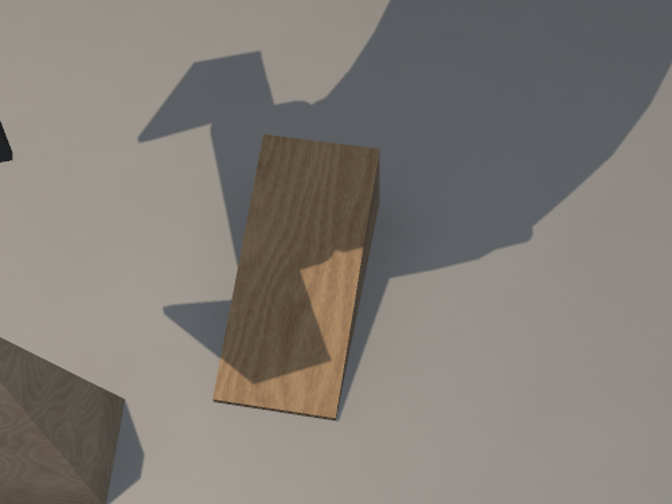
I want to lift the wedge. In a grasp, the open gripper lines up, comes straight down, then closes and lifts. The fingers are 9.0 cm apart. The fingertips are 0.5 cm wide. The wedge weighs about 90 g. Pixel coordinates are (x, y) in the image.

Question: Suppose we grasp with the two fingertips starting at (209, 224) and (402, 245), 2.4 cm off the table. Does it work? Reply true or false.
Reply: true
